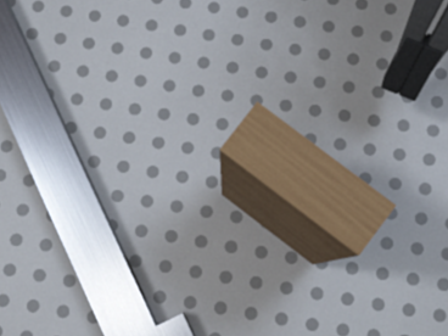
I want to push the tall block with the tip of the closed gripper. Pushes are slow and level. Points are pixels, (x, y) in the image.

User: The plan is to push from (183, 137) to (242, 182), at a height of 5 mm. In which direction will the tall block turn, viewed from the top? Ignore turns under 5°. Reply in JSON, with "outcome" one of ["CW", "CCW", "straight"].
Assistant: {"outcome": "straight"}
